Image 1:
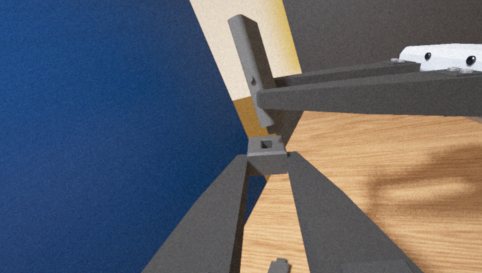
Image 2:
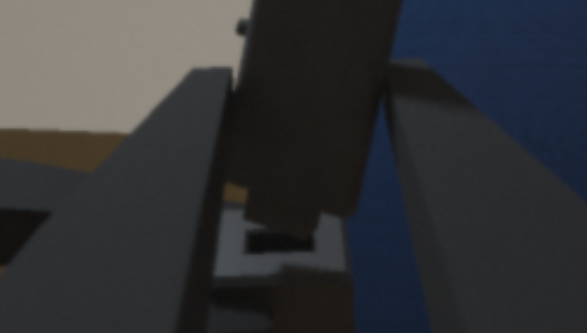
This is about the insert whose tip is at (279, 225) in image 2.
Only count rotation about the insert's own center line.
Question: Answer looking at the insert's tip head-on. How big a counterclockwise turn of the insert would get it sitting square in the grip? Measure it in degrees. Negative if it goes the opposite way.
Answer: -19
